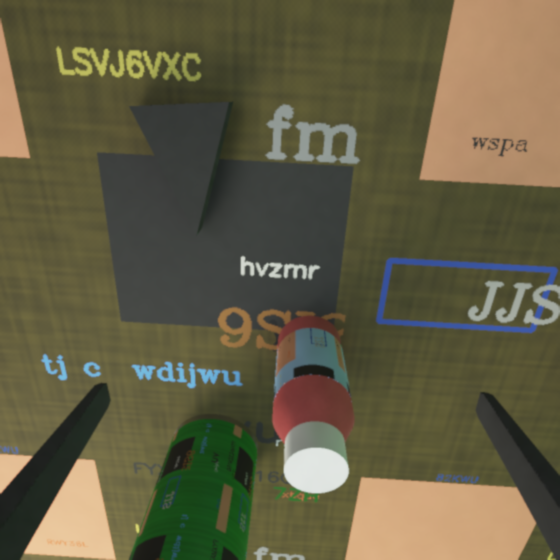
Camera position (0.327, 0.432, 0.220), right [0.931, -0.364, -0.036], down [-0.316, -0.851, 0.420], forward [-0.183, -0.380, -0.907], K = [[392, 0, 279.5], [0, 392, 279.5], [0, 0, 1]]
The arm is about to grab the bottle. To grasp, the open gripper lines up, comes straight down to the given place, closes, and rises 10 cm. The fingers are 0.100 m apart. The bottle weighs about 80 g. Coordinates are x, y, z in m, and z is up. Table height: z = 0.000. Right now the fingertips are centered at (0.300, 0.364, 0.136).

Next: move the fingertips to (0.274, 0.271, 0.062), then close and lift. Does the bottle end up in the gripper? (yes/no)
no

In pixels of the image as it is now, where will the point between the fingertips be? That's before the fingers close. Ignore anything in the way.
(306, 440)

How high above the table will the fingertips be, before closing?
0.062 m
